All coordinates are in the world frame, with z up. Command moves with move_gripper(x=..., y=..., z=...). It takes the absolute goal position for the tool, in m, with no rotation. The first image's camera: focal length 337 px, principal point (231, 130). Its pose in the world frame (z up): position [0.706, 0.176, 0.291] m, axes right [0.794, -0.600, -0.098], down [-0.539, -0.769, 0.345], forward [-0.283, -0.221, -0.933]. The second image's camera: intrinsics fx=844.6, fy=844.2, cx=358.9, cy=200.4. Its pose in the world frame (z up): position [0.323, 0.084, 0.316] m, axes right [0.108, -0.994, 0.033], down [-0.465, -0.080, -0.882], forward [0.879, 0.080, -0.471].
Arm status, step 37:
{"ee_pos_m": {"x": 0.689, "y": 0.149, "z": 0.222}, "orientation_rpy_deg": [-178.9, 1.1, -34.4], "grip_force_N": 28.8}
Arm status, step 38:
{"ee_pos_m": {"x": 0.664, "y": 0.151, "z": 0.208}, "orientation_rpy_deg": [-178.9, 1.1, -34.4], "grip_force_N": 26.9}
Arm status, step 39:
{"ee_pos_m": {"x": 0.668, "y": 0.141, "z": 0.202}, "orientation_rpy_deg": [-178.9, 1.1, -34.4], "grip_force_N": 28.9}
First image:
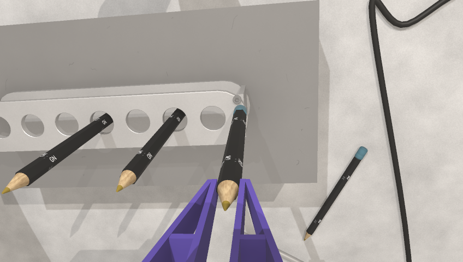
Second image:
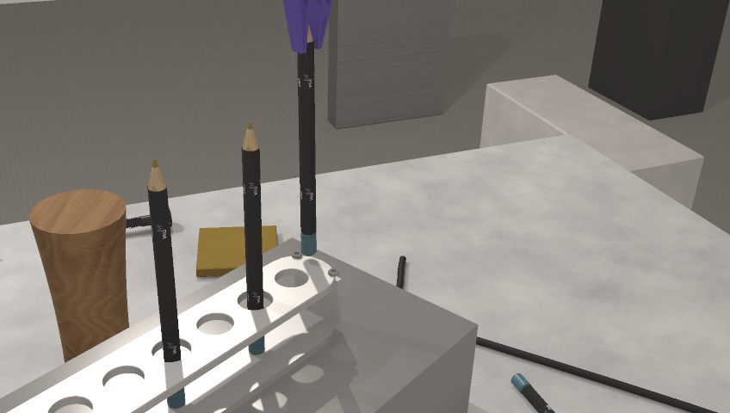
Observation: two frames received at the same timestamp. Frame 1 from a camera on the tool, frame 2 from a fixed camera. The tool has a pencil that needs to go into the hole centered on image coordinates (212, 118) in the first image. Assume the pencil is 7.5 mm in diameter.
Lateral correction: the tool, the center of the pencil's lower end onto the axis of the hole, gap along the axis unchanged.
move_gripper(x=0.651, y=0.146, z=0.202)
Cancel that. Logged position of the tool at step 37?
{"x": 0.689, "y": 0.149, "z": 0.222}
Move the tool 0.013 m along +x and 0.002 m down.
move_gripper(x=0.681, y=0.141, z=0.200)
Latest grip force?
28.9 N
